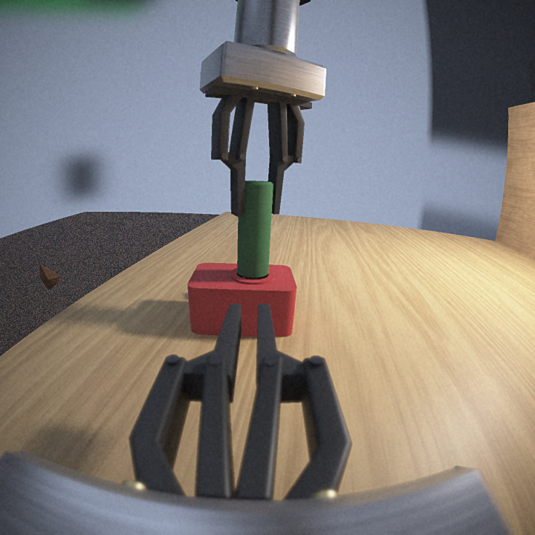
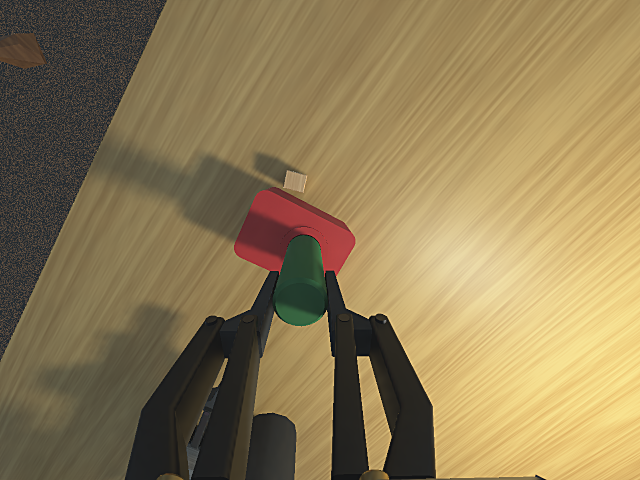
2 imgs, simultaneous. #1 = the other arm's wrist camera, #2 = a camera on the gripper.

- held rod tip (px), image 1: (252, 273)
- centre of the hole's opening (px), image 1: (252, 273)
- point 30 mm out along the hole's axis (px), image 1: (253, 241)
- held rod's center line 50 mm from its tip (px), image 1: (254, 219)
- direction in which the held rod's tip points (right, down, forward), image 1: [-0.05, 0.94, 0.33]
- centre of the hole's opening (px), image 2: (304, 250)
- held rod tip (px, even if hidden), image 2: (304, 250)
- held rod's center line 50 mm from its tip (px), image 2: (302, 276)
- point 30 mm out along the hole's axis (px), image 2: (303, 264)
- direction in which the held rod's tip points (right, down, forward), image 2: [-0.03, -0.29, 0.96]
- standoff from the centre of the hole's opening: 0.2 mm
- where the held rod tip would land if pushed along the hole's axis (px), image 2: (304, 250)
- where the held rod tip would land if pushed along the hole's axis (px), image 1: (252, 273)
